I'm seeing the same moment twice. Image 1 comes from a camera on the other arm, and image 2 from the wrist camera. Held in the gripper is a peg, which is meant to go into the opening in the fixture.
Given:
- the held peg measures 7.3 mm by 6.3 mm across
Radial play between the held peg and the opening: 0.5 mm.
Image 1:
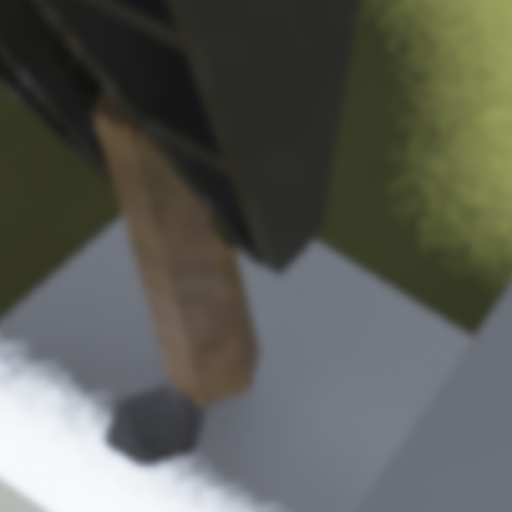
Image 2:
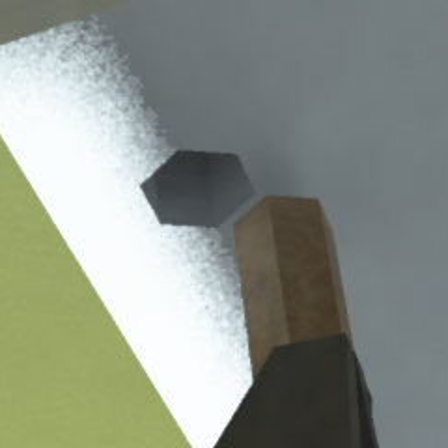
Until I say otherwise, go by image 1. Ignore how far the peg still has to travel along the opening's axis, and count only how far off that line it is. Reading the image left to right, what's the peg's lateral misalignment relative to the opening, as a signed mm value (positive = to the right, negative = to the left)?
+6 mm
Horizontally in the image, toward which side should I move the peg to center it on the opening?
The left.
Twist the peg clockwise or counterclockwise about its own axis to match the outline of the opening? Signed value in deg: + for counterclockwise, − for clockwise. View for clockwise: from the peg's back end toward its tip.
0
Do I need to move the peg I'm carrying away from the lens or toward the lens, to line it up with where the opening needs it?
I need to move it toward the lens.
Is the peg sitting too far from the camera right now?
Yes
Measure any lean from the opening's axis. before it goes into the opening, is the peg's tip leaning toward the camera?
no
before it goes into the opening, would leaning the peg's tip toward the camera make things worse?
no
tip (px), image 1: (216, 370)
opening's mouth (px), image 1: (155, 426)
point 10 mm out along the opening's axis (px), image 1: (133, 345)
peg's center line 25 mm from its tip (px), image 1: (162, 164)
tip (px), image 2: (282, 224)
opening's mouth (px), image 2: (198, 189)
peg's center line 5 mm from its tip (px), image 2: (290, 277)
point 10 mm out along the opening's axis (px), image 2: (213, 291)
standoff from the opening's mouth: 4 mm
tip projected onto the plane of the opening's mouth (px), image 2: (275, 189)
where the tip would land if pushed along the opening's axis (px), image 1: (223, 399)
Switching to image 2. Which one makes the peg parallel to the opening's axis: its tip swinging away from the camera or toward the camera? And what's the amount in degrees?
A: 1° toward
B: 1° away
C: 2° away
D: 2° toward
C
